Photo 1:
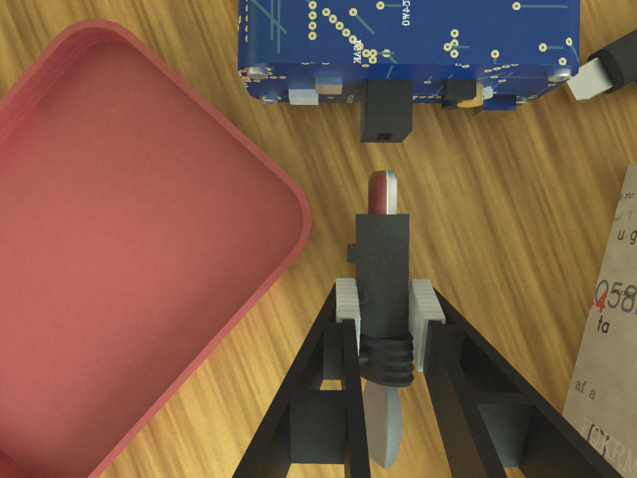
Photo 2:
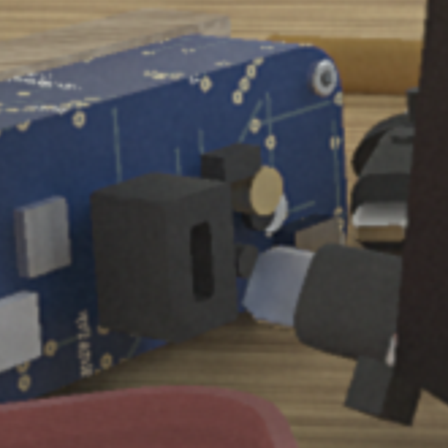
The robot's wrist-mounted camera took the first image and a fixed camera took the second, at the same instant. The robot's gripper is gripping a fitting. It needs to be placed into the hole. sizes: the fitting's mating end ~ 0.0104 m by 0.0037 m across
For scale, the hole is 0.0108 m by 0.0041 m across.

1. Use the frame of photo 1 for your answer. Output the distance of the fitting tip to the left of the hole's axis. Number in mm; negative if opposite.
0.4
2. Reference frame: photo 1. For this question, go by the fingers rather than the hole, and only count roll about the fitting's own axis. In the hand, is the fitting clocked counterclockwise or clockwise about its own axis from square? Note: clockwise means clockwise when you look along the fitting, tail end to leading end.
Clockwise
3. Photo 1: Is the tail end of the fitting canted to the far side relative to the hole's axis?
Yes
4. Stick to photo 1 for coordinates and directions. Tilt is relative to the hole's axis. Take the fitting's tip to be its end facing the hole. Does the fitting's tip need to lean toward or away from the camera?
It needs to lean away from the camera.
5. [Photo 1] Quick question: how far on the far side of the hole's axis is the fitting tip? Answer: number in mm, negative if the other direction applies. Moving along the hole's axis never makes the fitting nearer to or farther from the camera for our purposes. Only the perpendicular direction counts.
1.3
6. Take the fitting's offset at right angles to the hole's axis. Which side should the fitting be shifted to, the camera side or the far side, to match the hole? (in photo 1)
The camera side, 1.3 mm.
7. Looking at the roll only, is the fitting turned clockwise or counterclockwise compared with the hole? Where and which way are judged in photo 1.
Clockwise
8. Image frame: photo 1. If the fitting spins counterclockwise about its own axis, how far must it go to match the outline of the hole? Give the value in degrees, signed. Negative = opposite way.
30
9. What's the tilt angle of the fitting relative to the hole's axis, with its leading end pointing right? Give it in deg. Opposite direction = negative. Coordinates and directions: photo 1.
-1
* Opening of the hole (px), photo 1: (384, 136)
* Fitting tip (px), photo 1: (382, 171)
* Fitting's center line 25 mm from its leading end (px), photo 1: (382, 257)
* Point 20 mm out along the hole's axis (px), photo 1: (383, 206)
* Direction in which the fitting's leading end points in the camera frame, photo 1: [0.00, -1.00, -0.07]
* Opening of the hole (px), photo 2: (202, 262)
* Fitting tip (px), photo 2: (256, 281)
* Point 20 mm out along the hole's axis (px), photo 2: (318, 281)
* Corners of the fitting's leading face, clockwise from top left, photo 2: (259, 252), (270, 257), (253, 311), (241, 306)
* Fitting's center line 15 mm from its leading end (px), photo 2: (346, 302)
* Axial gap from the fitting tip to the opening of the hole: 9.6 mm
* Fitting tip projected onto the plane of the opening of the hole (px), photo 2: (201, 272)
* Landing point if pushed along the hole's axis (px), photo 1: (383, 137)
